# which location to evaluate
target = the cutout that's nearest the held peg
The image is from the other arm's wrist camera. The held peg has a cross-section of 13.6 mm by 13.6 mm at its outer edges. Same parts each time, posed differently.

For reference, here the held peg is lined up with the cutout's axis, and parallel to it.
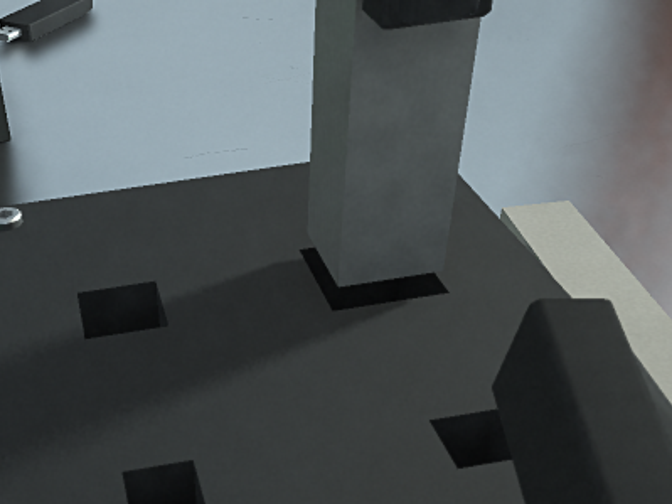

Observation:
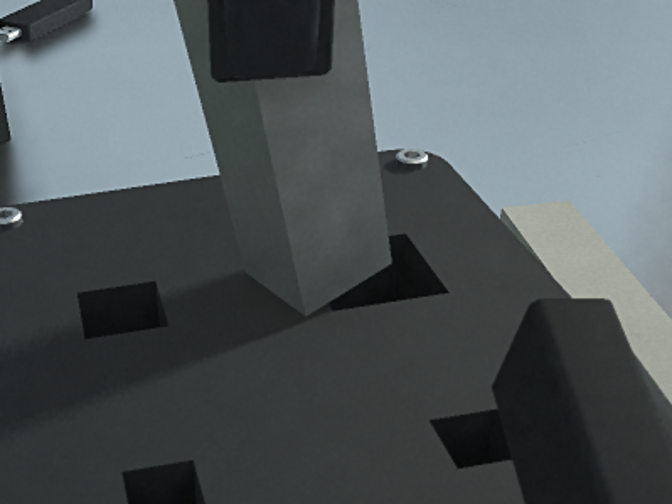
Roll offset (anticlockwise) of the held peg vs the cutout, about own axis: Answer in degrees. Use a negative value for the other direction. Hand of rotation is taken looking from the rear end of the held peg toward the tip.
20
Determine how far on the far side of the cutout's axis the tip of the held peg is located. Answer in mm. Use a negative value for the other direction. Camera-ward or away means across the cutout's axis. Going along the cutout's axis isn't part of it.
-2.8
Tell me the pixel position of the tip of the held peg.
(316, 268)
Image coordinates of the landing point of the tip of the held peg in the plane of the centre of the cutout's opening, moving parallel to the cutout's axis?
(316, 279)
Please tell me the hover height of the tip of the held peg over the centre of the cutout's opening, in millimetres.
1.9

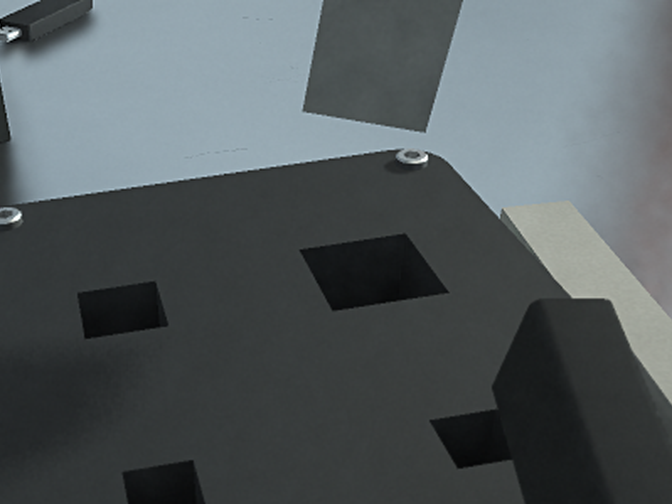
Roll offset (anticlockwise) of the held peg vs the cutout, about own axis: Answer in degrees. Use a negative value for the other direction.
-23
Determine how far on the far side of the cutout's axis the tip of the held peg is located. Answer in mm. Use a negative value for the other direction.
-1.0
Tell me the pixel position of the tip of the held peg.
(367, 99)
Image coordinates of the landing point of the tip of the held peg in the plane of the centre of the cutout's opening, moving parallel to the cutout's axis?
(354, 273)
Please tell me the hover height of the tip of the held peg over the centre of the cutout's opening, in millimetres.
23.8

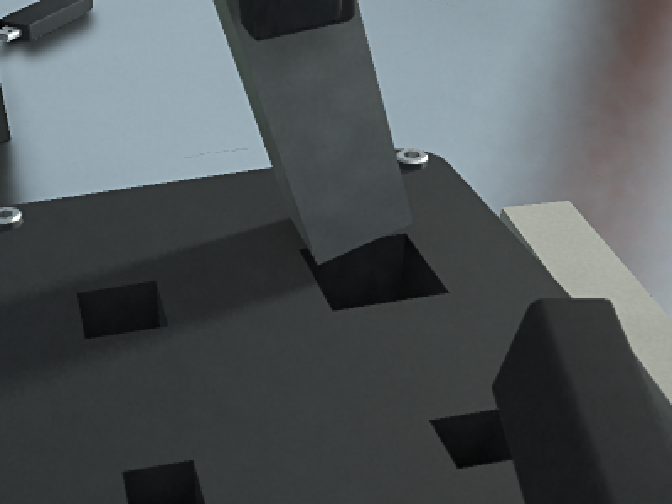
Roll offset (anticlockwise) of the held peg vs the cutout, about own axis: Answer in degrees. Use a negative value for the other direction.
0
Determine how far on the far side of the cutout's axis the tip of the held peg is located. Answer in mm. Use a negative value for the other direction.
9.2
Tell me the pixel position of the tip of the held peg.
(348, 219)
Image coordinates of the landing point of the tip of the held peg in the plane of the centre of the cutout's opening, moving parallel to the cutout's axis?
(347, 233)
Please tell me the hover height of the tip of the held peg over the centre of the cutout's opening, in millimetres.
2.3
